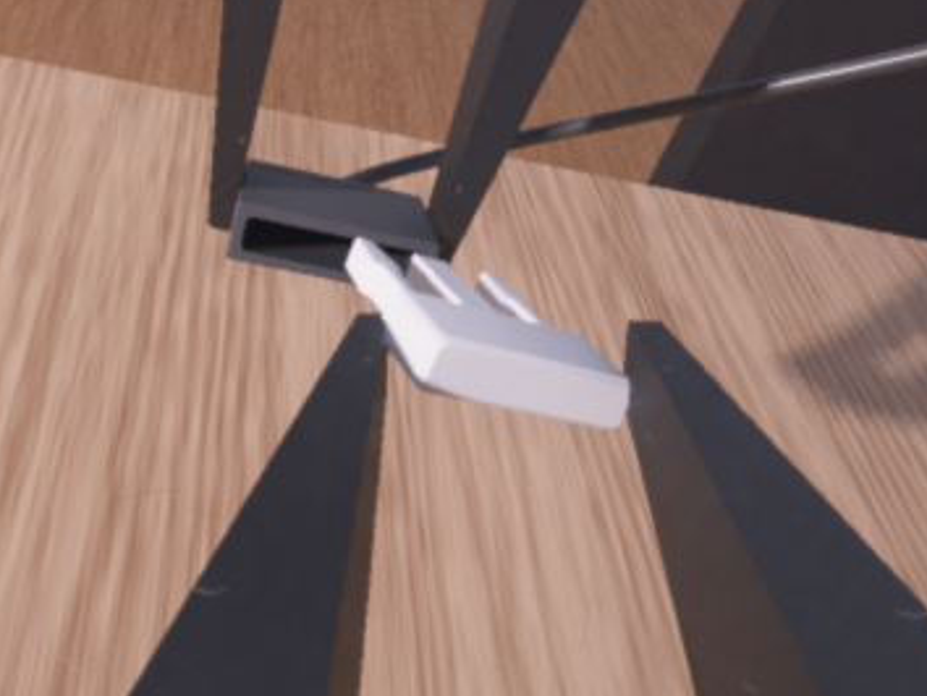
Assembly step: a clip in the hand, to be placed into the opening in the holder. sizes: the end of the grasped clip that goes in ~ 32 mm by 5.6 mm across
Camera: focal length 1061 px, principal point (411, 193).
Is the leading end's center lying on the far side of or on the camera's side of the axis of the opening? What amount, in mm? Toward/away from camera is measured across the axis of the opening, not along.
far side, 5.3 mm
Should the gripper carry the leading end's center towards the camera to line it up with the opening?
yes
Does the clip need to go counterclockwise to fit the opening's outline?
Yes
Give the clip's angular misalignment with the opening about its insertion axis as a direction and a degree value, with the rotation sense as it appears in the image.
clockwise 7.9 deg
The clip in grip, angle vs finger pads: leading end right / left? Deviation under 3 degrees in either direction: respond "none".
left
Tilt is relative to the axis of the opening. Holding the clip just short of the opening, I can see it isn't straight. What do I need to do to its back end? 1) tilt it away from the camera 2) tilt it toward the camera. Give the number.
2
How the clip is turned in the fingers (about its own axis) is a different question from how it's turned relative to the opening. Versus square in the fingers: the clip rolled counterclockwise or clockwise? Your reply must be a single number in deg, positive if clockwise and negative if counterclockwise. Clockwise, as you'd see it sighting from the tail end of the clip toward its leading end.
+22.8
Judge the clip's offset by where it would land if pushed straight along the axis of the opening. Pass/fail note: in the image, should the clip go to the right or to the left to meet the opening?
To the left
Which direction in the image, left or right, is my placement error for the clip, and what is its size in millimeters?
Right, 14.7 mm
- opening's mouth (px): (334, 252)
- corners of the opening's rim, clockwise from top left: (246, 215), (428, 254), (418, 287), (238, 250)
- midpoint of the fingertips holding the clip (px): (506, 351)
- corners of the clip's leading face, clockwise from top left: (357, 237), (496, 275), (484, 303), (345, 267)
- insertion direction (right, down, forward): [-0.10, -0.27, 0.96]
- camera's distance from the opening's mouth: 19.0 cm
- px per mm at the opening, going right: 5.6
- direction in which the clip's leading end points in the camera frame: [-0.36, -0.32, 0.88]
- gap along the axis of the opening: 4.9 mm
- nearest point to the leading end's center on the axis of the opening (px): (335, 261)
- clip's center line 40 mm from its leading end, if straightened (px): (454, 369)
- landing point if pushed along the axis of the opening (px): (420, 262)
